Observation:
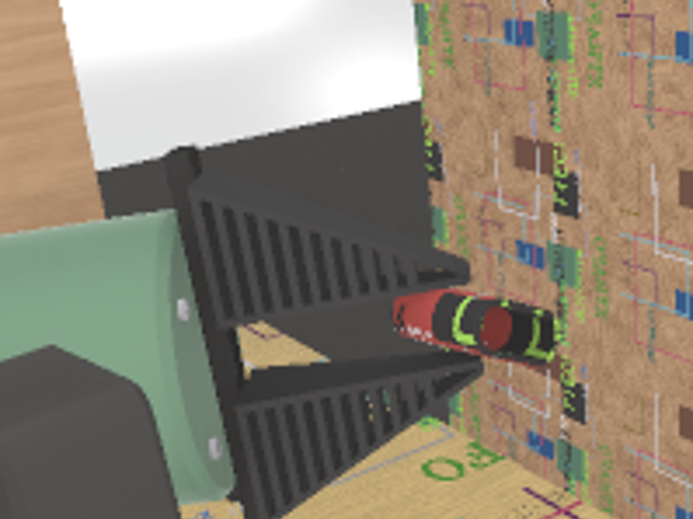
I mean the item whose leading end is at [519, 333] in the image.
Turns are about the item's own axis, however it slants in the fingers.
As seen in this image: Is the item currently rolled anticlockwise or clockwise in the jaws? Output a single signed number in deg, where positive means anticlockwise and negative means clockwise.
-27
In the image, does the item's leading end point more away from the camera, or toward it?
Toward
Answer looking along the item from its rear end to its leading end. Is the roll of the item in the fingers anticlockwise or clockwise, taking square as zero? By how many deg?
27° anticlockwise
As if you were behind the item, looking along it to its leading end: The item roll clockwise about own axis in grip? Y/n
No
